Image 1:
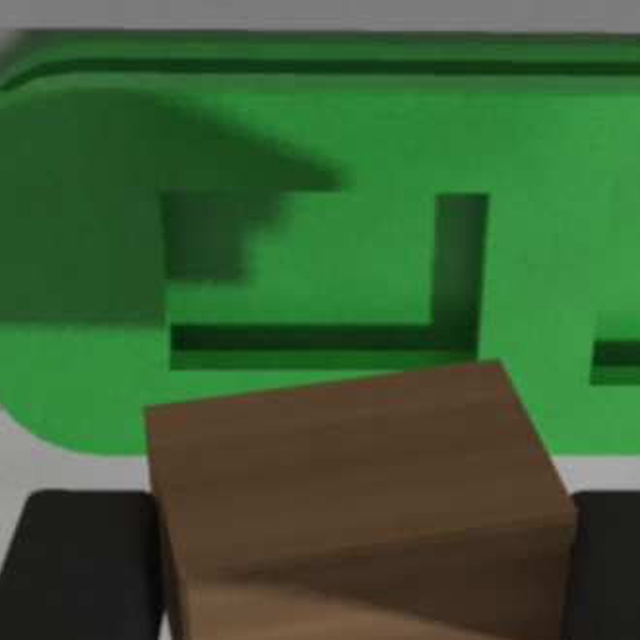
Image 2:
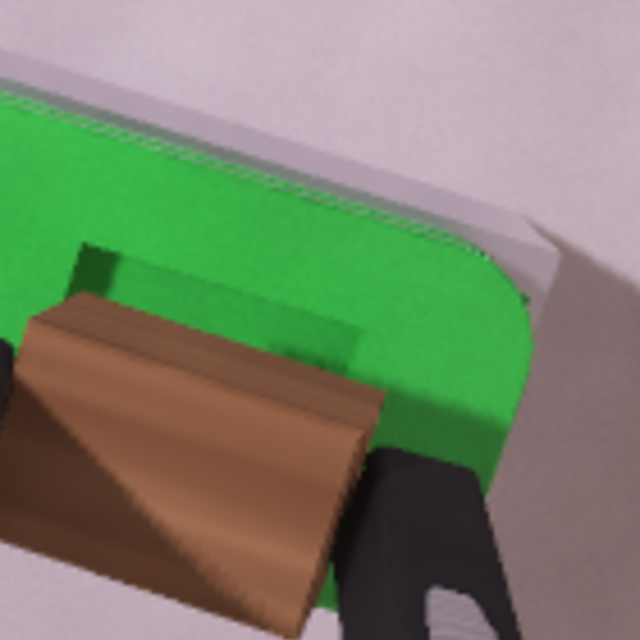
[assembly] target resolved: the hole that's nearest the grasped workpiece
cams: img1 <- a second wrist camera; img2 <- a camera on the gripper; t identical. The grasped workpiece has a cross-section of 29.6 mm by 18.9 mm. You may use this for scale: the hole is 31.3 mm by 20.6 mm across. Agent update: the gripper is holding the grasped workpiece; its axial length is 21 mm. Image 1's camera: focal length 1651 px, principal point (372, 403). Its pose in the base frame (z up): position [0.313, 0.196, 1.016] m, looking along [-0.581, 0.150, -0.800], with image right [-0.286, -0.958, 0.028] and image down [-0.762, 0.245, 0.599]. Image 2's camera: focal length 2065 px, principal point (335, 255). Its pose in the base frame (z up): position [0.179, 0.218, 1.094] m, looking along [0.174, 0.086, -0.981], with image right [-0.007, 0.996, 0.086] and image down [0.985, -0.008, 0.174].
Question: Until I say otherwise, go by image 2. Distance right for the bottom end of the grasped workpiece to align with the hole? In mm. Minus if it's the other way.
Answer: -0.4
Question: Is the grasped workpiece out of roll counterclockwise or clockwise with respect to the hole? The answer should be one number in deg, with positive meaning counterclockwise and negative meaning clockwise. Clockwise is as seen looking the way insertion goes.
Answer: 1
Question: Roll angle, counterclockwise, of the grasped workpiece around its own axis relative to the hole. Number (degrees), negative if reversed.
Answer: 1
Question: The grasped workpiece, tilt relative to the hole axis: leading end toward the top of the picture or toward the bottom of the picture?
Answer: Down
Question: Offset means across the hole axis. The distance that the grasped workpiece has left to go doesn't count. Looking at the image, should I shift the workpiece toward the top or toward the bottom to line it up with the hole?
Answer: Shift it toward the bottom of the image.
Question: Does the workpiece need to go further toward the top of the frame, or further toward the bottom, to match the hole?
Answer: Further toward the bottom
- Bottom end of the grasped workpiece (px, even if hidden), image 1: (324, 467)
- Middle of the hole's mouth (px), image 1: (324, 284)
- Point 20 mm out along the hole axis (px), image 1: (325, 407)
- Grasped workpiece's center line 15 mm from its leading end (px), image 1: (364, 587)
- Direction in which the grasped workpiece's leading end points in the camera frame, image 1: [-0.23, -0.59, 0.77]
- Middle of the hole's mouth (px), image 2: (195, 376)
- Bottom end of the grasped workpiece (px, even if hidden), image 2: (205, 435)
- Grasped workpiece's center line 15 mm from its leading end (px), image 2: (175, 468)
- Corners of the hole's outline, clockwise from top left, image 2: (81, 241), (365, 328), (305, 507), (24, 425)
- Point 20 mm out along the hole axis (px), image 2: (199, 424)
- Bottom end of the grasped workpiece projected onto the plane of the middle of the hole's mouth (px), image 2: (198, 369)
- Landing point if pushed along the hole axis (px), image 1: (323, 292)
